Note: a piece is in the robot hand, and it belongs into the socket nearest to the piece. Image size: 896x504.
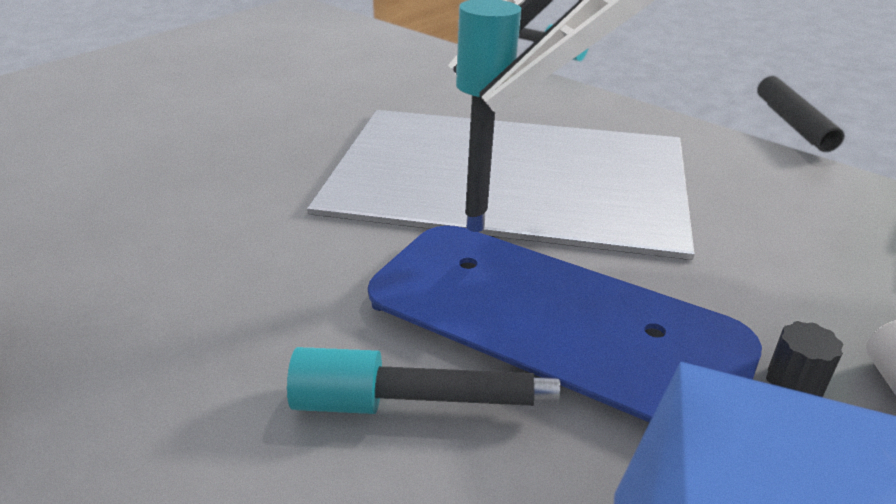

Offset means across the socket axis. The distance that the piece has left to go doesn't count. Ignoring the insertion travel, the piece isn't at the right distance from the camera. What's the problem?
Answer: It's too far from the camera.
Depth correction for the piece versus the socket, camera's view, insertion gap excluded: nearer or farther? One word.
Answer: nearer
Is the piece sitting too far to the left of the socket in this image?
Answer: No
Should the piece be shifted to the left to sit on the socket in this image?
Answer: Yes
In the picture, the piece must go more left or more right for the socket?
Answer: More left
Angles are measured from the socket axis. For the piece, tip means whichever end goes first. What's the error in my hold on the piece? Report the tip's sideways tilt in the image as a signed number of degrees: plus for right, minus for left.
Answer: -2°
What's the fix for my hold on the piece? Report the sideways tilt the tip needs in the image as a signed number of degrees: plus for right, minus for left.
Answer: 2°
